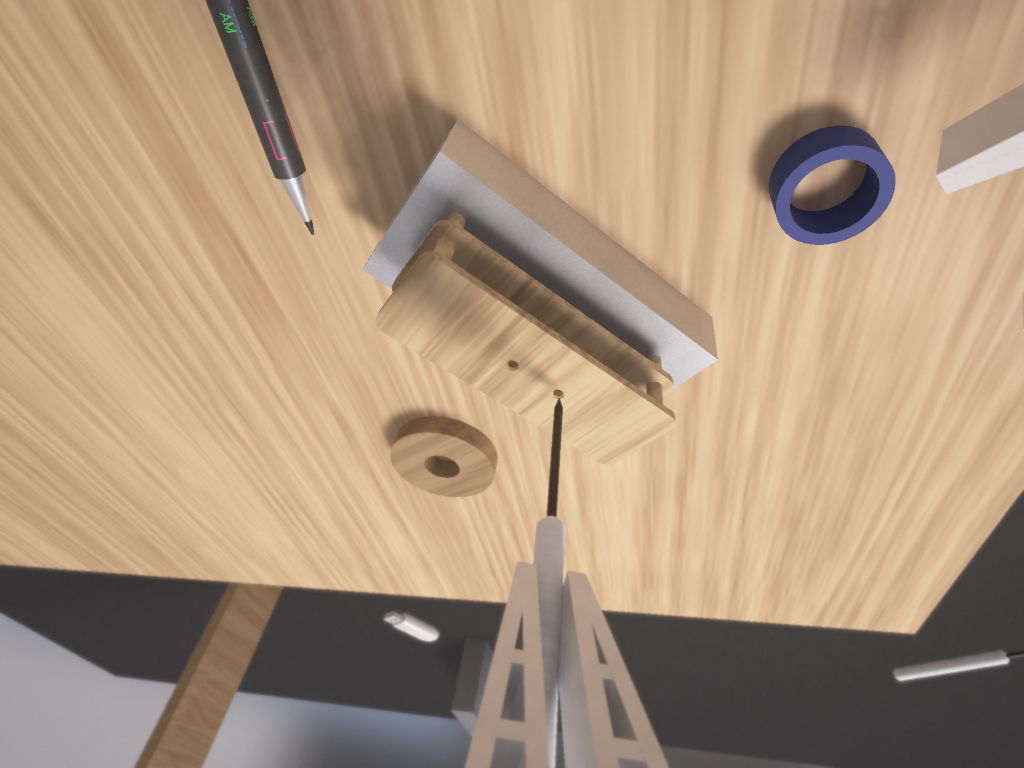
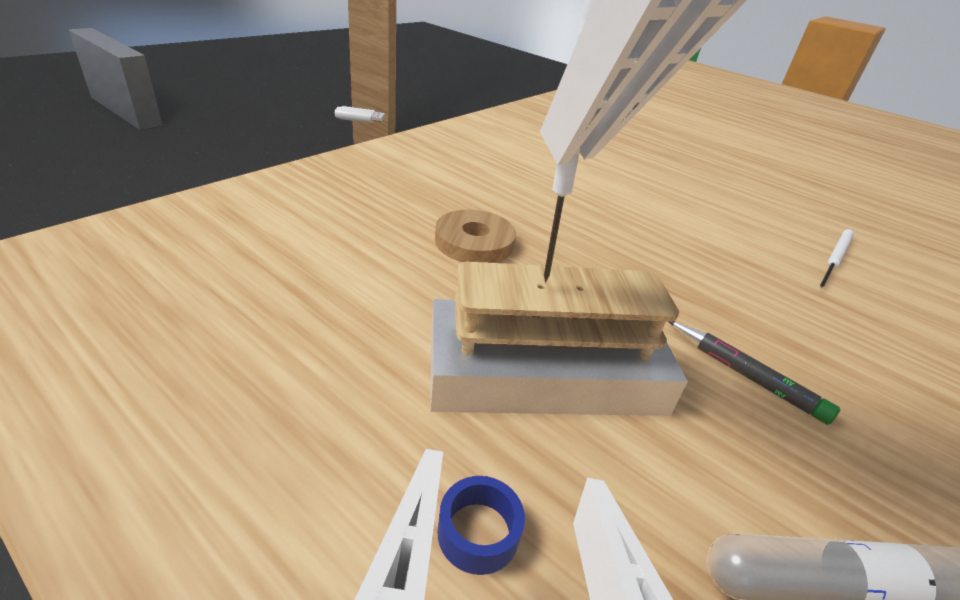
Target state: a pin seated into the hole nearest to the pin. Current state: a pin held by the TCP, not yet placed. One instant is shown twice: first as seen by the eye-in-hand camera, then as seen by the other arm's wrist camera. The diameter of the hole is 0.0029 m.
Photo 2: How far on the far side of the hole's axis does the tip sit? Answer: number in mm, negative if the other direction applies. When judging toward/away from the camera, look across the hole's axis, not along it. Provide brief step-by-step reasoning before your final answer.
Photo 2: tip at [545, 282], hole at [541, 286]
Photo 1: tip at [559, 398], hole at [557, 394]
Let g be the gap along the axis, d the offset away from photo 2's camera, and s the offset to the right in photo 2
s ≈ 1.1 mm
In photo 2 it looks 1.8 mm out along the axis: 0.82 g + 0.57 d = 1.8
In photo 1 it looks 0.6 mm across the axis (right is positive): -0.77 d - 0.63 s = 0.6
Solving: g = 3.4 mm, d = -1.7 mm
=> -1.7
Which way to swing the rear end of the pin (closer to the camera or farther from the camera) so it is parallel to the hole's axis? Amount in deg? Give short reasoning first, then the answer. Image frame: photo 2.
Tip at [545, 282]
30 mm back along its center line: [557, 218]
If it were straight, that would be at [560, 217]
The difference has a component of 1.3 px closer to the camera
At about 1.23 px/mm, that's 1.3 / 1.23 = 1.1 mm
Its rear end leans asin(1.1 / 30) = 2° that way, so its tip points farther from the camera
=> farther, 2 degrees
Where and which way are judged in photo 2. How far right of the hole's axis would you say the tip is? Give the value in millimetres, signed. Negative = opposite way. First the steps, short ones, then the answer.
Tip at [545, 282], hole at [541, 286]
Gap along the axis ≈ 3.4 mm
Pushed straight in, it lands at [543, 289]
Its miss has a component of 2.8 px right
Scale that way ≈ 2.43 px/mm
Offset = 2.8 / 2.43 = 1.2 mm
=> +1.2
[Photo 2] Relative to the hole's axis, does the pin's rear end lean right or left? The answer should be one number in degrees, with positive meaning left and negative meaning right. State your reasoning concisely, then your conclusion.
Tip at [545, 282]
30 mm back along its center line: [557, 218]
If it were straight, that would be at [560, 217]
The difference has a component of 2.8 px left
At about 2.7 px/mm, that's 2.8 / 2.7 = 1.0 mm
Its rear end leans asin(1.0 / 30) = 2° that way, so its tip points right
=> +2
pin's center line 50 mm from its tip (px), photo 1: [548, 558]
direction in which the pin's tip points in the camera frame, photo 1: [0.10, -0.72, 0.69]
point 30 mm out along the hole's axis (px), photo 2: [555, 222]
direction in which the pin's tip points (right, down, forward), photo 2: [-0.07, 0.78, 0.63]
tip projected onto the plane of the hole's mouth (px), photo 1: [560, 390]
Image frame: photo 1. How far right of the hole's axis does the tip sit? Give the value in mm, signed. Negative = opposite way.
+0.6
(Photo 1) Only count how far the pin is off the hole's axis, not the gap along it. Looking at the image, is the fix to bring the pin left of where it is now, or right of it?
The fix is to bring it left.
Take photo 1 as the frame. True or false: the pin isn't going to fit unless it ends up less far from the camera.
False
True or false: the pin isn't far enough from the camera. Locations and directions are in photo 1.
True
